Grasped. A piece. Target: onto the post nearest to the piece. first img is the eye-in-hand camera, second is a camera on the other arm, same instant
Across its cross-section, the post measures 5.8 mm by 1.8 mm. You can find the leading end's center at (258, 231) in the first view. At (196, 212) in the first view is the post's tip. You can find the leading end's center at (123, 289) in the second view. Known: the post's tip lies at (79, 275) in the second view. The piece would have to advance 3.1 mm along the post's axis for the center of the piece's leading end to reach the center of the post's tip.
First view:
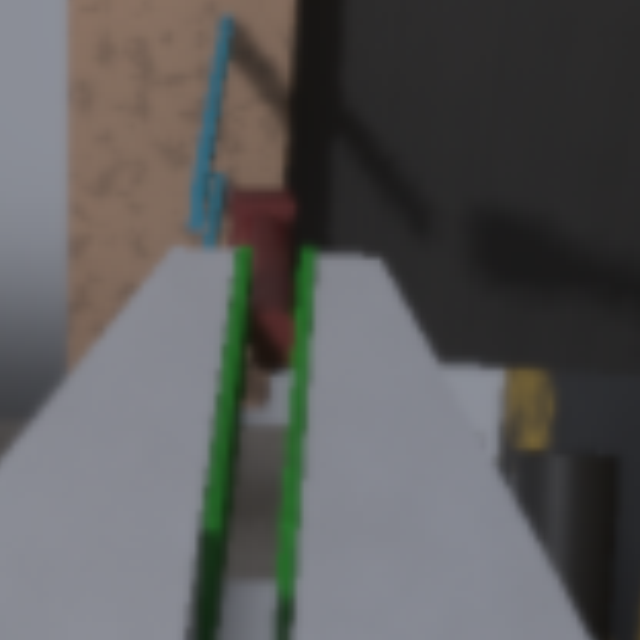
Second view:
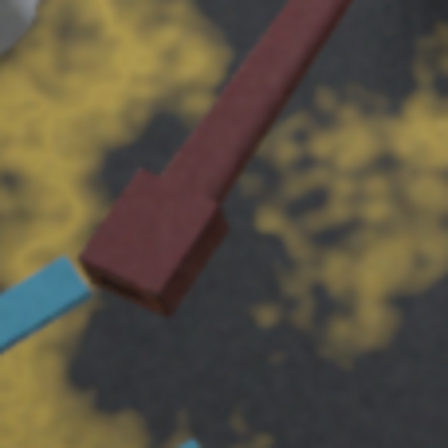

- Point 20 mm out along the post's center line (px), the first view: (180, 307)
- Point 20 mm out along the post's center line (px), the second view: (226, 183)
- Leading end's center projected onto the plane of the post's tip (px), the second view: (100, 303)
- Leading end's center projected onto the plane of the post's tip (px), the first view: (260, 217)
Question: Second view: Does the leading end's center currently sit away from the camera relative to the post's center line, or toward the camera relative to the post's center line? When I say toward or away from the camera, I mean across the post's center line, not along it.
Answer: Away
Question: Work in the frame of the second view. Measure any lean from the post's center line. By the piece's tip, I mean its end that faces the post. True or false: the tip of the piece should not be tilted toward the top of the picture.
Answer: False
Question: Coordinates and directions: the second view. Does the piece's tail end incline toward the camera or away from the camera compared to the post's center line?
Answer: Away
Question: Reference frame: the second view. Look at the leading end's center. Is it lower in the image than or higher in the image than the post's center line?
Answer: Lower
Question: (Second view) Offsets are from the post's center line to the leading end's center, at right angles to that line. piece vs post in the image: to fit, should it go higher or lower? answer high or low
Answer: high
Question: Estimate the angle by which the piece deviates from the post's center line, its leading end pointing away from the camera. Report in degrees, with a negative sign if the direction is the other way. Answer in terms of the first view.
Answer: 28
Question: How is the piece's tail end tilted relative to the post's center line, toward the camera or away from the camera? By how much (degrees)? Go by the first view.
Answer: Toward, 28°
